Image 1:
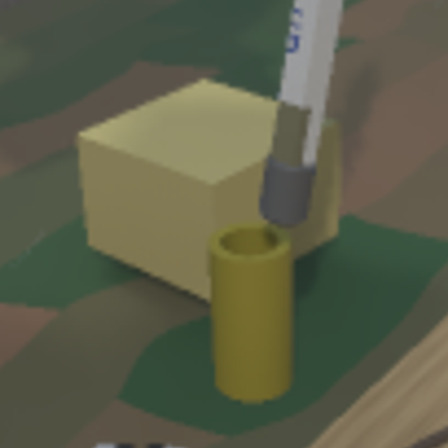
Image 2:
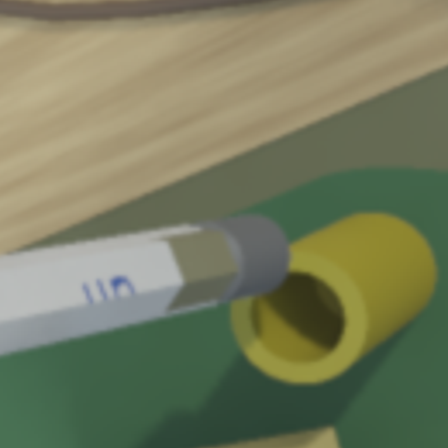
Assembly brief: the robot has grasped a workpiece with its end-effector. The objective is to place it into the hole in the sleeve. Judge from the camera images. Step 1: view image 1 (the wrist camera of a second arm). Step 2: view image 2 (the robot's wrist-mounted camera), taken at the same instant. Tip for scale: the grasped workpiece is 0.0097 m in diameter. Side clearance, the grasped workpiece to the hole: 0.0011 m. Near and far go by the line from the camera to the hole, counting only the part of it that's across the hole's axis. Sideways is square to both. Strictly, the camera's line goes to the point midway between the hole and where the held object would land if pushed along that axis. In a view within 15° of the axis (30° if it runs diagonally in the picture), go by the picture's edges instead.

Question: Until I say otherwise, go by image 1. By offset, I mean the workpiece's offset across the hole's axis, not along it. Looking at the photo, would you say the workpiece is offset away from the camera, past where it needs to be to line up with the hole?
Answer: No
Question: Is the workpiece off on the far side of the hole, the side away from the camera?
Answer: No
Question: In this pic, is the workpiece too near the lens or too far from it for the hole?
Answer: Too near
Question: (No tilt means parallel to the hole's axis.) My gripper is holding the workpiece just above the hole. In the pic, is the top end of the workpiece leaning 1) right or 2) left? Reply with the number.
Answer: 1
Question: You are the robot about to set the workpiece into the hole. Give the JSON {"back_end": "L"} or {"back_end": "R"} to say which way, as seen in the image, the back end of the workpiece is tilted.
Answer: {"back_end": "R"}
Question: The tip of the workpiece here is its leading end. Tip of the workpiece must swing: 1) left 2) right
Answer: 2
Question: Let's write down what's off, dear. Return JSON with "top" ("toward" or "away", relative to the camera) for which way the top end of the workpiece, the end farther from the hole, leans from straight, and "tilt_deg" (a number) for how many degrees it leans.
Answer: {"top": "away", "tilt_deg": 2}
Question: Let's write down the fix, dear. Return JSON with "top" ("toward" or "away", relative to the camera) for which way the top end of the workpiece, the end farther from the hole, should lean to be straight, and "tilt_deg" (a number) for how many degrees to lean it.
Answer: {"top": "toward", "tilt_deg": 2}
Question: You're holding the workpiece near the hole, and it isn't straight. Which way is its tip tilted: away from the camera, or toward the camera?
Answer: toward
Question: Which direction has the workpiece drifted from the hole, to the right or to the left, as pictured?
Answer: It has drifted to the right.
